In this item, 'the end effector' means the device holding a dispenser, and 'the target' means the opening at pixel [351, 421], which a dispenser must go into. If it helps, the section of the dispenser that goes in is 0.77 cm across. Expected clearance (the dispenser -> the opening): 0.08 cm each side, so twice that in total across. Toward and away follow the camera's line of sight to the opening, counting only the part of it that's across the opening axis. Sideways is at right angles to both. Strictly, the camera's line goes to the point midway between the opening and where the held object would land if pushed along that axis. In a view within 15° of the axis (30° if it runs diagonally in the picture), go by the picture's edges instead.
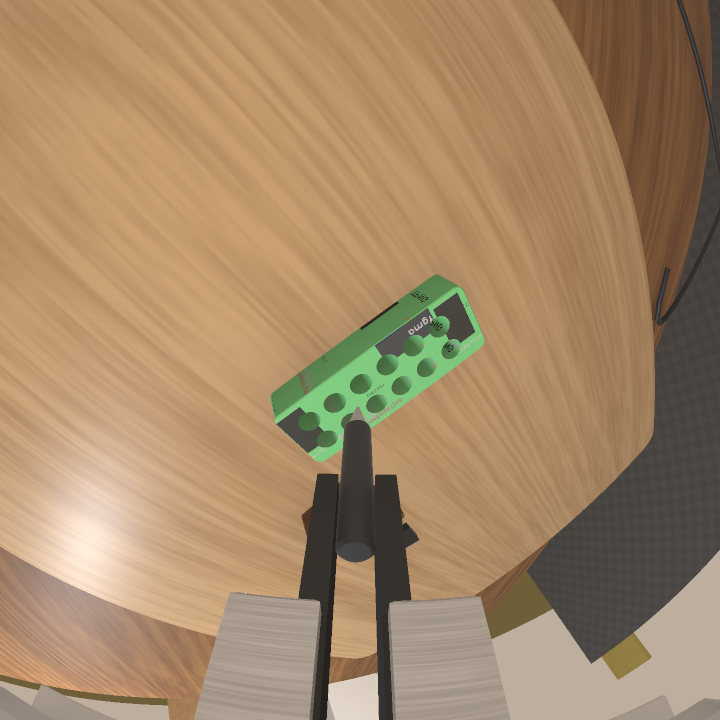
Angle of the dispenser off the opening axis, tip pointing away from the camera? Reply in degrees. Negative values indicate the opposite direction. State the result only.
14
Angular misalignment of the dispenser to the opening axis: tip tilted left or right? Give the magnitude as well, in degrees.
Right, 14 deg
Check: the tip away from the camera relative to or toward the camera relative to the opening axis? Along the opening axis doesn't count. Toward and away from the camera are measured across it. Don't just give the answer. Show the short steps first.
Tip at (357, 408), opening at (351, 421)
Gap along the axis ≈ 8.2 mm
Pushed straight in, it lands at (351, 397)
Its miss has a component of 22.0 px toward the camera
Scale that way ≈ 1.9 px/mm
Offset = 22.0 / 1.9 = 11.6 mm
=> Toward
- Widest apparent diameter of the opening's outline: 22 px
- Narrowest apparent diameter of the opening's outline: 17 px
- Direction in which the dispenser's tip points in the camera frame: [0.01, -0.37, 0.93]
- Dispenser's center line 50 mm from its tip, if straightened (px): (410, 504)
